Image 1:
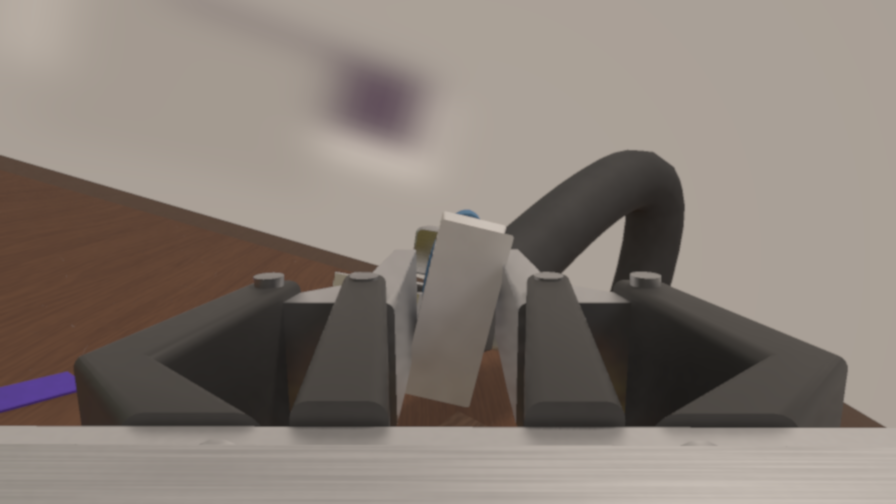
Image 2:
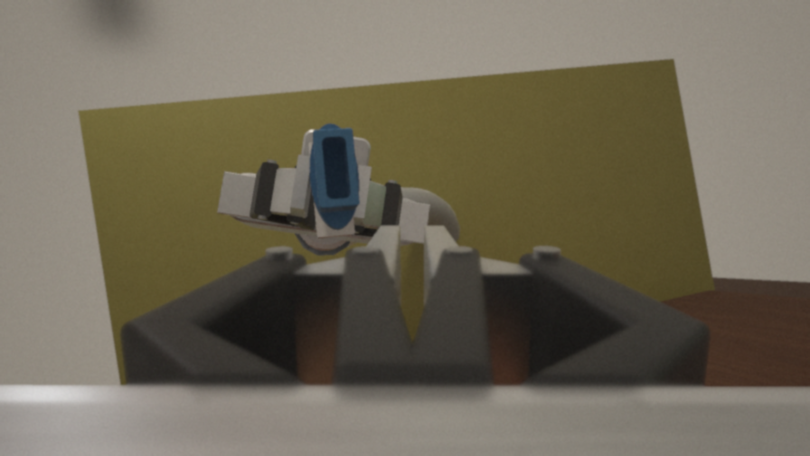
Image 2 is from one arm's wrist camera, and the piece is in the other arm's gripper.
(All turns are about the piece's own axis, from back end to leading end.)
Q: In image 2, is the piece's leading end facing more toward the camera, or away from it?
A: Toward
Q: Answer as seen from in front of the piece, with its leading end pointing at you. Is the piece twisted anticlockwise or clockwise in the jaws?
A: Anticlockwise
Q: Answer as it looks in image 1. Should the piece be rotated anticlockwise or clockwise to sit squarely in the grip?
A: Anticlockwise
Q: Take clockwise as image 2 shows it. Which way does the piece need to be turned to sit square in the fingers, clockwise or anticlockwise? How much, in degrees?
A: 14° clockwise
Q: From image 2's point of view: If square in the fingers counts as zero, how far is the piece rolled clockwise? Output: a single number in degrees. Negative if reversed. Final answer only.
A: -14
